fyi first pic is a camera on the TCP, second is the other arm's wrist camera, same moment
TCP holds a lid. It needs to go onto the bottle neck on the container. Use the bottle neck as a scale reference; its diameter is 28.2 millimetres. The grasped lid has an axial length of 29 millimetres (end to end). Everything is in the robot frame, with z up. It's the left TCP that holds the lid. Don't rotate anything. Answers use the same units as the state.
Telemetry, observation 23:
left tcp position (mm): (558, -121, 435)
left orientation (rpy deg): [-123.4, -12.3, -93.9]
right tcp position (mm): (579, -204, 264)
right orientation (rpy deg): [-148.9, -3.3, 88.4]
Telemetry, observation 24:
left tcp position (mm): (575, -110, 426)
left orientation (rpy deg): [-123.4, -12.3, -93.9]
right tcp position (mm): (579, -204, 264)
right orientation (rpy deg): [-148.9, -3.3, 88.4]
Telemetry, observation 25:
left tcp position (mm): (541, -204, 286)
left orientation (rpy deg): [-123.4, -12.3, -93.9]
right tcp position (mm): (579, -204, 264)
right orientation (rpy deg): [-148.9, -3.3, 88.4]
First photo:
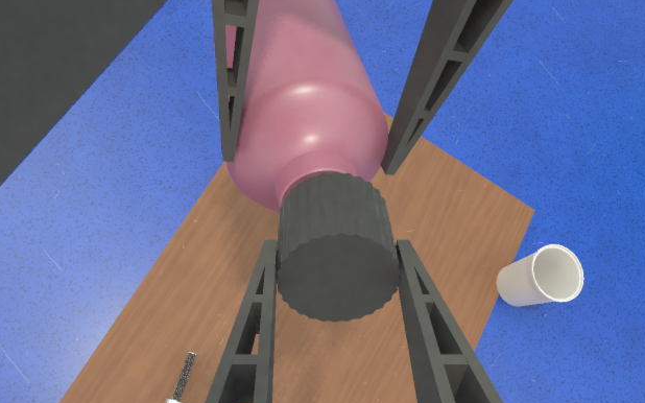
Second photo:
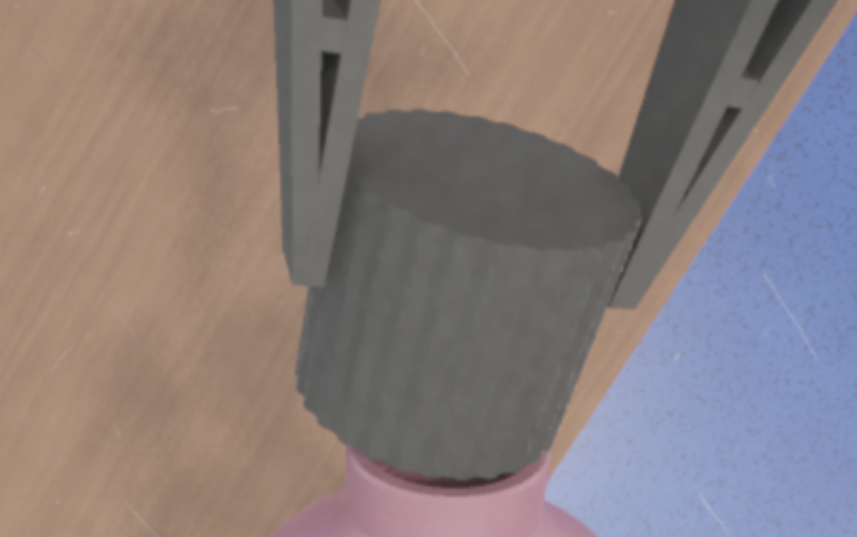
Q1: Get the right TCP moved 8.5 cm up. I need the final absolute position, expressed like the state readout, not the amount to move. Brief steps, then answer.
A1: Now at (579, -204, 264)
Move by (0, 0, 85)
x: 579 + 0 = 579
y: -204 + 0 = -204
z: 264 + 85 = 349
Answer: (579, -204, 349)
